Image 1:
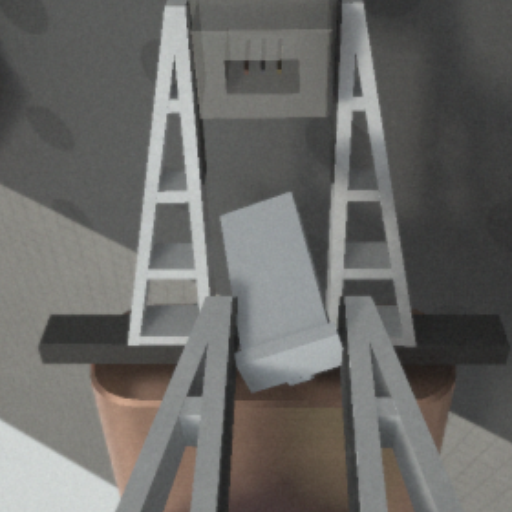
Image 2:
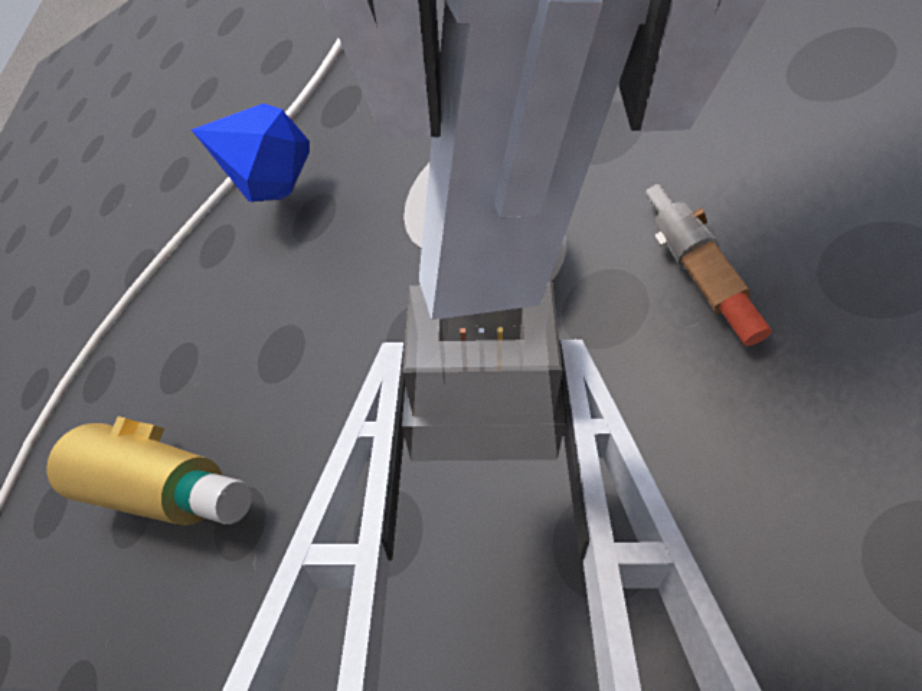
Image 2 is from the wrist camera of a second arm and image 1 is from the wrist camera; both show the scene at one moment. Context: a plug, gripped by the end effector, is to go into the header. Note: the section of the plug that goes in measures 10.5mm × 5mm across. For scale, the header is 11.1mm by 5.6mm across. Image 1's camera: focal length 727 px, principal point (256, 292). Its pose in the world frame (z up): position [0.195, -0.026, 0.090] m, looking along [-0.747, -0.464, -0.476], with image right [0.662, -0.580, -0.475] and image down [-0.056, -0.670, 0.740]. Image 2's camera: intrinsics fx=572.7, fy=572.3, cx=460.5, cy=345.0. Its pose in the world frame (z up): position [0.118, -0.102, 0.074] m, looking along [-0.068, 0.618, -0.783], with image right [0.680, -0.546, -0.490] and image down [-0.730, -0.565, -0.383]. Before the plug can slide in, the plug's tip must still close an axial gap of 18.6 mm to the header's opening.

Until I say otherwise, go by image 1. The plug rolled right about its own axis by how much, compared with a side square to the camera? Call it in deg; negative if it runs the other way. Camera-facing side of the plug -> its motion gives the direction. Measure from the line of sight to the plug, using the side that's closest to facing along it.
-8
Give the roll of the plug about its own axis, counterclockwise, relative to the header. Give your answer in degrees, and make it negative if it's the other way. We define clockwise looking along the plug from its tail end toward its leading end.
16
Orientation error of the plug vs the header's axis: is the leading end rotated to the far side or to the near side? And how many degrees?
3° to the far side
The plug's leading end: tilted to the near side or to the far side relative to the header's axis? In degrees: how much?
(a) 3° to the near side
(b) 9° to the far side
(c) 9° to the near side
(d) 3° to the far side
d
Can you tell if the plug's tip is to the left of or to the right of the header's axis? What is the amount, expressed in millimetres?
0.5 mm right
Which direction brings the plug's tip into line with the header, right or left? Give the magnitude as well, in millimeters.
0.5 mm left
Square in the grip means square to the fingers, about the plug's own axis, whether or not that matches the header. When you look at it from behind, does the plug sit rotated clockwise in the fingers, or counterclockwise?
counterclockwise
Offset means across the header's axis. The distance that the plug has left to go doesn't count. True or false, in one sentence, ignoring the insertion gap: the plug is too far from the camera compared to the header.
True, it is too far from the camera.
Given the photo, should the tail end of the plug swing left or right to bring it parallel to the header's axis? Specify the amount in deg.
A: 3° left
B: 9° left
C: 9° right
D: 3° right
B
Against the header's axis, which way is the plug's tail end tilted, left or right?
Right
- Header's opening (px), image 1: (262, 77)
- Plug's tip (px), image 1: (260, 215)
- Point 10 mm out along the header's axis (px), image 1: (261, 115)
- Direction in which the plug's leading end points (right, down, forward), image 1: [-0.13, -0.70, 0.71]
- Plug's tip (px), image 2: (478, 294)
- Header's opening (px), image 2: (481, 323)
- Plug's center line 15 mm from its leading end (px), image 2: (508, 157)
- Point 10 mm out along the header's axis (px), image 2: (480, 271)
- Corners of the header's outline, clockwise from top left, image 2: (439, 307), (522, 306), (524, 339), (438, 341)
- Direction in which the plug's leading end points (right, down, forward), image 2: [-0.12, 0.60, 0.79]
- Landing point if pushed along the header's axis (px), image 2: (481, 394)
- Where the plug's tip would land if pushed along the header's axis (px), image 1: (263, 138)
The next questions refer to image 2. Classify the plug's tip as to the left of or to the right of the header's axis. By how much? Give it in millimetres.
0.2 mm left
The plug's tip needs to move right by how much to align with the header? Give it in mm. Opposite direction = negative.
0.2
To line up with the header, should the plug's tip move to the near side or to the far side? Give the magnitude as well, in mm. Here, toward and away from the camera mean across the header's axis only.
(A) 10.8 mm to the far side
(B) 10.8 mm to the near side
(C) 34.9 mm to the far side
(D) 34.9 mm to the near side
A
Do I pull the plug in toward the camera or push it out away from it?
Push it out away from the camera, 10.8 mm.
